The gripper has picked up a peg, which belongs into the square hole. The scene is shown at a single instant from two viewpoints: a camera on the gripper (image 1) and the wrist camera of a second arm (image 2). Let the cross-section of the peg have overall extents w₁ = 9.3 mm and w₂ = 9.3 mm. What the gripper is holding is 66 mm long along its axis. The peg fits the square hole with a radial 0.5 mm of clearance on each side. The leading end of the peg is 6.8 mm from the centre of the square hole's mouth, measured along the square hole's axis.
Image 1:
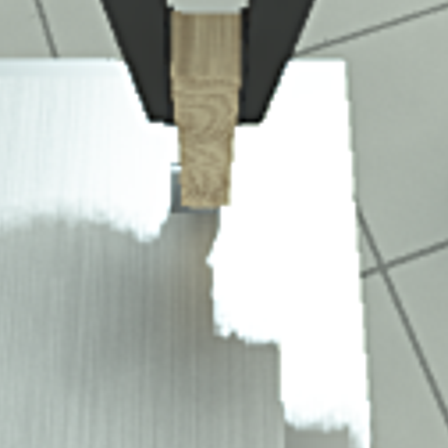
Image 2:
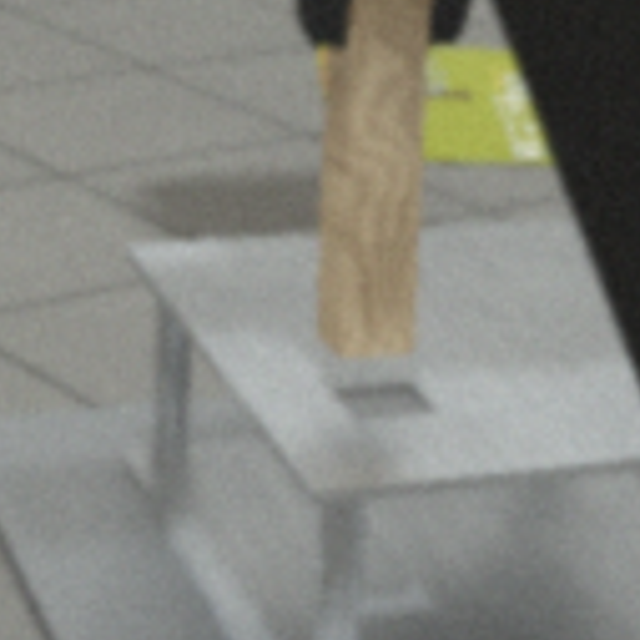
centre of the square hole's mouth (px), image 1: (194, 187)
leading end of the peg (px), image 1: (206, 183)
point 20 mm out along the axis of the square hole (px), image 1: (193, 149)
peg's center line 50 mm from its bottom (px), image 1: (206, 86)
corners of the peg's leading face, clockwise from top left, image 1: (183, 159), (230, 159), (230, 207), (182, 206)
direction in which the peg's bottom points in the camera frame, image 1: [0.00, 0.44, 0.90]
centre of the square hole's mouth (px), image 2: (385, 400)
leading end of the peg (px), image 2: (364, 344)
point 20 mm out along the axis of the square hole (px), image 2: (394, 244)
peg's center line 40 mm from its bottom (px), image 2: (378, 18)
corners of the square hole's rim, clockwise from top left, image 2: (331, 388), (411, 381), (439, 412), (357, 420)
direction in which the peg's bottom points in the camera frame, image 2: [-0.07, 0.97, 0.22]
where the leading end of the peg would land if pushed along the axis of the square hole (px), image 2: (361, 397)
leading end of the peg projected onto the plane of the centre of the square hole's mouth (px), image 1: (206, 195)
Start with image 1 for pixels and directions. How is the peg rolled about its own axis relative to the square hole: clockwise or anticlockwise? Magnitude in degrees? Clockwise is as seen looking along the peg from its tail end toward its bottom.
clockwise, 1°
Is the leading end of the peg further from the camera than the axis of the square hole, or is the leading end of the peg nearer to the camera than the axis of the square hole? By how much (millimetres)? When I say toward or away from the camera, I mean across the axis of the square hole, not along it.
nearer, 1.6 mm
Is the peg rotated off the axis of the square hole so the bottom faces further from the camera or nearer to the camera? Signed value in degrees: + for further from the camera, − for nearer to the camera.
3
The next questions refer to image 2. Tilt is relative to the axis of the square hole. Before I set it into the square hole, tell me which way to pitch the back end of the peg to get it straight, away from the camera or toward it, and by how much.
Toward the camera by 3°
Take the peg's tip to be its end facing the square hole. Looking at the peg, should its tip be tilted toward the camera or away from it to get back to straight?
away
